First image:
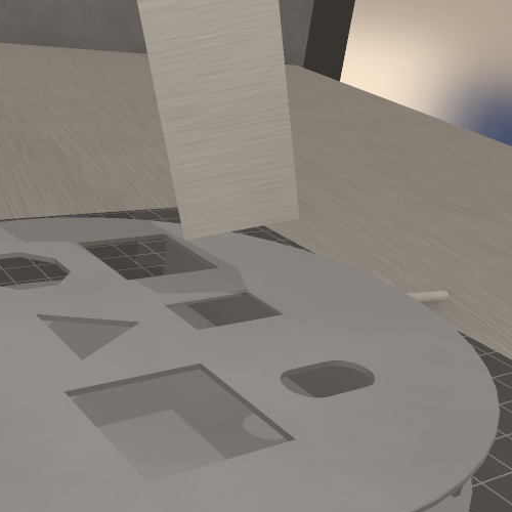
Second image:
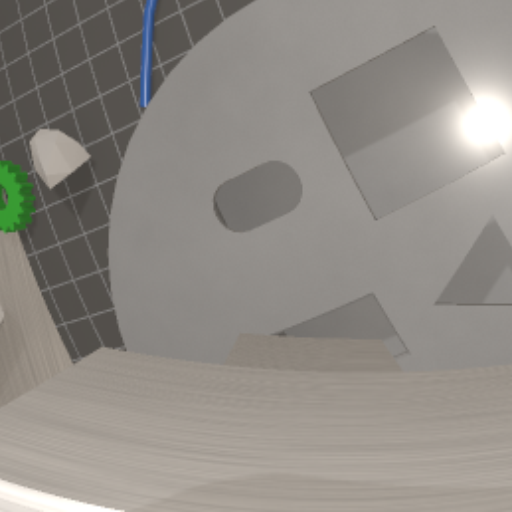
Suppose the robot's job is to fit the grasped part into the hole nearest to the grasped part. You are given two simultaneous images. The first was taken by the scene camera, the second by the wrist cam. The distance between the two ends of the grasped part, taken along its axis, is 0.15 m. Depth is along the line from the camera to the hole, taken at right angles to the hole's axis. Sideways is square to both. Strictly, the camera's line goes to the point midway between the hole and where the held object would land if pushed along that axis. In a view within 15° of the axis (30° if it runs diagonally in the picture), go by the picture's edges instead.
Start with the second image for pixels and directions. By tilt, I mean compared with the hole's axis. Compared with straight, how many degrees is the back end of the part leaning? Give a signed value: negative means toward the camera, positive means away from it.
-16°
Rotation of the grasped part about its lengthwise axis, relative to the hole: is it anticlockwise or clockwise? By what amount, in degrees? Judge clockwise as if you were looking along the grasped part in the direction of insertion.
29 degrees clockwise
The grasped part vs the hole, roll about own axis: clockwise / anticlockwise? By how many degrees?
29 degrees clockwise
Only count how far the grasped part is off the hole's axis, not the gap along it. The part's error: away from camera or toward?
Toward the camera.
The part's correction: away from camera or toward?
Away from the camera.
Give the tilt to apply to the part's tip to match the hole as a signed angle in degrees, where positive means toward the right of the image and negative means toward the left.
+9°
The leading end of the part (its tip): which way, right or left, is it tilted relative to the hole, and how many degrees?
Left, 9°
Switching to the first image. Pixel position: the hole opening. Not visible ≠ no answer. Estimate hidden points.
(225, 307)
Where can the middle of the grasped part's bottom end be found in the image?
(237, 214)
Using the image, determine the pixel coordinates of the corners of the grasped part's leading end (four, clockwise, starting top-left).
(180, 210), (287, 190), (299, 218), (184, 240)
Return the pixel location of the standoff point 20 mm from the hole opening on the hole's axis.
(232, 260)
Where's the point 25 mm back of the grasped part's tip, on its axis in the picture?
(228, 150)
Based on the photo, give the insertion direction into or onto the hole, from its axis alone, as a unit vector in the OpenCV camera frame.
[-0.11, 0.88, 0.47]
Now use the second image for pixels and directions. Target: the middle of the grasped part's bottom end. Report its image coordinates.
(311, 374)
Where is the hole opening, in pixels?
(338, 346)
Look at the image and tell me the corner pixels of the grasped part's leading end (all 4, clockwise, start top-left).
(239, 332), (380, 339), (382, 410), (242, 406)
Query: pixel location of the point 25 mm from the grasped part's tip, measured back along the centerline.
(313, 398)
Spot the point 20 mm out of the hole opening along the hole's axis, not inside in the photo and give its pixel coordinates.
(324, 365)
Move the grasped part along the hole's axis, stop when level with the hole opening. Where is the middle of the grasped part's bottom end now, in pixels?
(341, 333)
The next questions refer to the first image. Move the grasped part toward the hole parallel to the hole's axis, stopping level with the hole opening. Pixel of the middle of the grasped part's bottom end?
(223, 313)
